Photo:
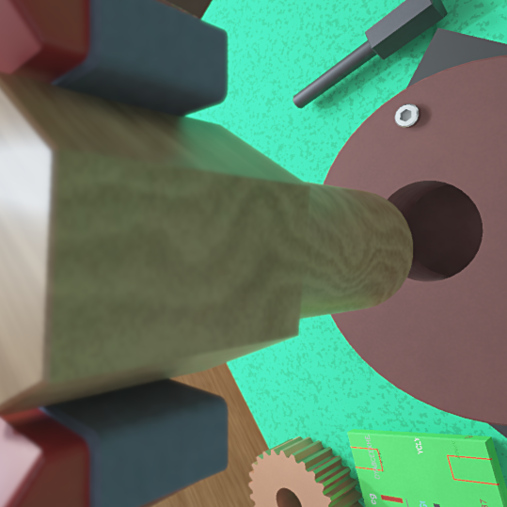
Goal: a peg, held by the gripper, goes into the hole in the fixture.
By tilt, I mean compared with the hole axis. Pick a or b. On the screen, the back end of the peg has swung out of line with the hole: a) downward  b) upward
b
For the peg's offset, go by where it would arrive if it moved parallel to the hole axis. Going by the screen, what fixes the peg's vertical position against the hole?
Bring it higher
